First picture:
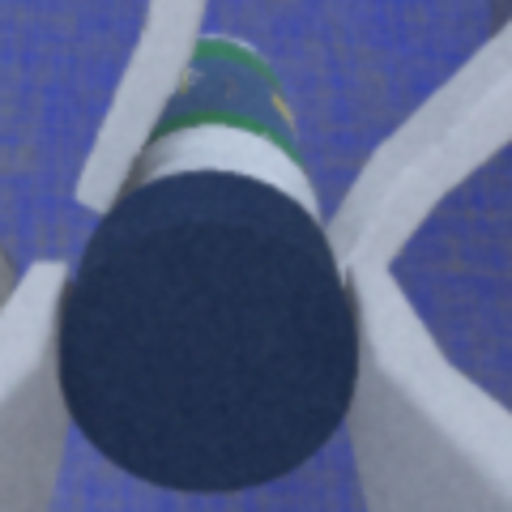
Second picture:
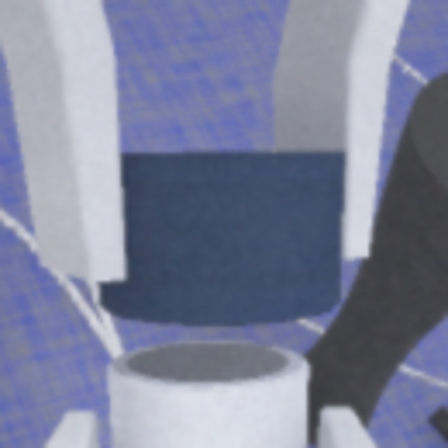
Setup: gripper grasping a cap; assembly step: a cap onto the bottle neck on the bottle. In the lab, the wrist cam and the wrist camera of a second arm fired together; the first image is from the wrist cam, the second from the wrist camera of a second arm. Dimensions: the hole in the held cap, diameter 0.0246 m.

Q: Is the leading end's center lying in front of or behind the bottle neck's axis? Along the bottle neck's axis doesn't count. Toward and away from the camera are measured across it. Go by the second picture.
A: In front

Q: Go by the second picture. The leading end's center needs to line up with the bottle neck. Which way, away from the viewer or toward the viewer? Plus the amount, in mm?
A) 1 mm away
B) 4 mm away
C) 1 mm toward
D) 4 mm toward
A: A

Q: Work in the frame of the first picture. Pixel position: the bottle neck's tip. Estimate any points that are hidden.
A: [212, 284]

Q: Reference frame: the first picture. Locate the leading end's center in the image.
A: [208, 293]

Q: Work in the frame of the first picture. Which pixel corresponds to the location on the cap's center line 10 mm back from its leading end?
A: [208, 335]

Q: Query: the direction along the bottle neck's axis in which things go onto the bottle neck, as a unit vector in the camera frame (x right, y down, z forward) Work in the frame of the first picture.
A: [0.00, -0.37, 0.93]

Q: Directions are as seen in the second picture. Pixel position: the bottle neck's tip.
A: [207, 361]

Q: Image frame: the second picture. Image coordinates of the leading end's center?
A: [219, 303]

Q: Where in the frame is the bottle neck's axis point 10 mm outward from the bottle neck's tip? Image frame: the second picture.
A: [206, 275]

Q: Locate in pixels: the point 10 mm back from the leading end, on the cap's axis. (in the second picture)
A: [218, 211]

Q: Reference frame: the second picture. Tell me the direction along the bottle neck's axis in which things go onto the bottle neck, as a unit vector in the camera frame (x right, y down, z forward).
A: [0.01, 0.94, 0.33]

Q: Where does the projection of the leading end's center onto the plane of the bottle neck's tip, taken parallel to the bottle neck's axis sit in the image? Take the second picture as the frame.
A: [219, 363]

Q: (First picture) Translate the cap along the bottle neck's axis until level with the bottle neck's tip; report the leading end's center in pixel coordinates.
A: [208, 267]
